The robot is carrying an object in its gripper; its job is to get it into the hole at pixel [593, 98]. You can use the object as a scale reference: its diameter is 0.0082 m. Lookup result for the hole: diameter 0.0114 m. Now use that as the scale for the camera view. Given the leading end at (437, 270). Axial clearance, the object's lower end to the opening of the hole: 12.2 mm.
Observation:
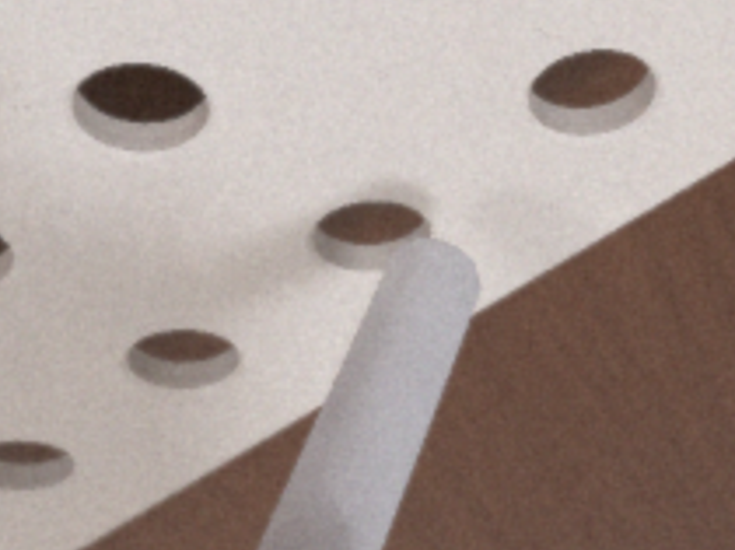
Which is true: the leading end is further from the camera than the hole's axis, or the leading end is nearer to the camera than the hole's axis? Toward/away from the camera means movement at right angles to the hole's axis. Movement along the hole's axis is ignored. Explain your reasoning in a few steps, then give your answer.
Leading end at (437, 270), hole at (593, 98)
Gap along the axis ≈ 12.2 mm
Pushed straight in, it lands at (427, 160)
Its miss has a component of 40.1 px further from the camera
Scale that way ≈ 7.31 px/mm
Offset = 40.1 / 7.31 = 5.5 mm
Answer: Further
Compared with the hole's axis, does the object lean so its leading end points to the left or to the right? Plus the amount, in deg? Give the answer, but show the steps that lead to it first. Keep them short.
Leading end at (437, 270)
20 mm back along its center line: (361, 450)
If it were straight, that would be at (455, 479)
The difference has a component of 87.2 px to the left
At about 13.07 px/mm, that's 87.2 / 13.07 = 6.7 mm
Its tail end leans asin(6.7 / 20) = 20° that way, so its leading end points to the right
Answer: 20 degrees right
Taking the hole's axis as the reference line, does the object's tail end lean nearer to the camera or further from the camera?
Nearer
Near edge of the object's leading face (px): (434, 238)
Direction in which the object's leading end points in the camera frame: [0.23, -0.63, 0.74]
